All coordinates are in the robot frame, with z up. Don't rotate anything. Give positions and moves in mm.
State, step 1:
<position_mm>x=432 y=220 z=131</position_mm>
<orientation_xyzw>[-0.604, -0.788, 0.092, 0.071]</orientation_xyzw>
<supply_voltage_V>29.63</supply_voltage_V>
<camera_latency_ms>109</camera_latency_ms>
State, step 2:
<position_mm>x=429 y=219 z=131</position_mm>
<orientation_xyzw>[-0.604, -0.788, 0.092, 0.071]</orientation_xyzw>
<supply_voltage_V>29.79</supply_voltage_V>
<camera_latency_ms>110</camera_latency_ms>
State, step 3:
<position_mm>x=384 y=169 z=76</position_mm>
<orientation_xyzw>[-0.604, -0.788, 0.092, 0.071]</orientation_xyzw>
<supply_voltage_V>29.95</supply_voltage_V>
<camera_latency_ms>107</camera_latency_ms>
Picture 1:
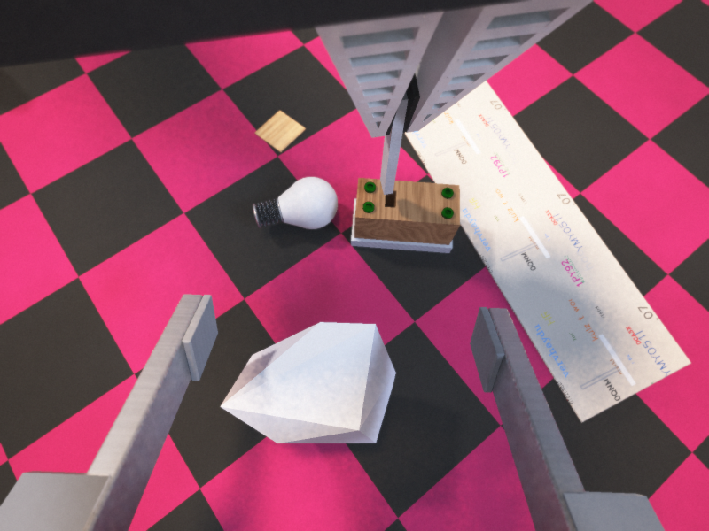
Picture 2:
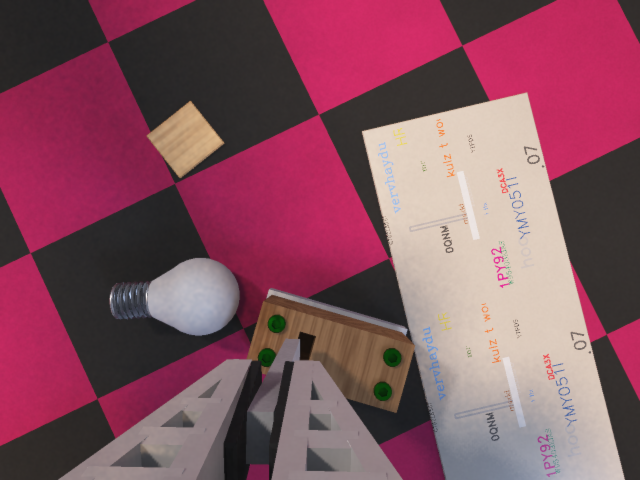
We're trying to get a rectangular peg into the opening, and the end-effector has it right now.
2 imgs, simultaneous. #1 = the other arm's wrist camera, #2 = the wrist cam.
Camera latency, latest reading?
107 ms
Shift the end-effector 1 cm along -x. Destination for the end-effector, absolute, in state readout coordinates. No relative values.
x=374 y=169 z=76
